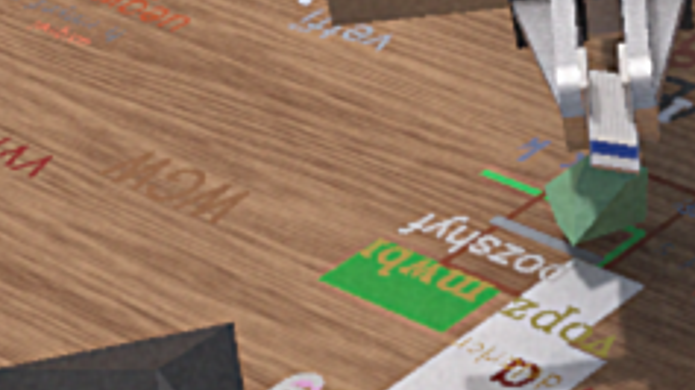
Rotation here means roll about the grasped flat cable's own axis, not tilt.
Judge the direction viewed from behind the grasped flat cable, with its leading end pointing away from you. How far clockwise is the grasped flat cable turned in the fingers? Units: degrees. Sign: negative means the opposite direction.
-18
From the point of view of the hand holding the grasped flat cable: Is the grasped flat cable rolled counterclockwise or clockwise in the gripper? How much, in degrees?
counterclockwise, 18°
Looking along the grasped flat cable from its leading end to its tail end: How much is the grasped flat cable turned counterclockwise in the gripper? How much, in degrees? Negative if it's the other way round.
-18
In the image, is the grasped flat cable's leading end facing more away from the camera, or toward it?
toward
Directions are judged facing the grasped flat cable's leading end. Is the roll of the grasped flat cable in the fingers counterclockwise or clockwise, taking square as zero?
clockwise
